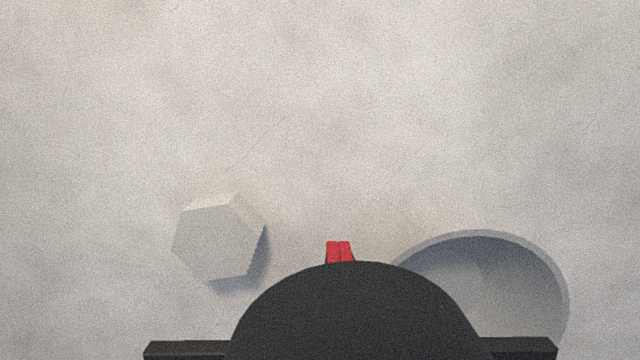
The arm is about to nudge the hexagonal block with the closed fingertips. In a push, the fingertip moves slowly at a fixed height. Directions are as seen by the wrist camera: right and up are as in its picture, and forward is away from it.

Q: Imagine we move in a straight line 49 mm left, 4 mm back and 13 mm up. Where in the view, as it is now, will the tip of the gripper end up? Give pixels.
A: (242, 234)

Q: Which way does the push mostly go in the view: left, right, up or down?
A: left

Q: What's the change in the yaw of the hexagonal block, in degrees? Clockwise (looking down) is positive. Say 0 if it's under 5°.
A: -18

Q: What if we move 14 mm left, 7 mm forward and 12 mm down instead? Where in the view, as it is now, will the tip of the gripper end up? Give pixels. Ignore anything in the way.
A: (311, 275)

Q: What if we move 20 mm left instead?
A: (300, 258)
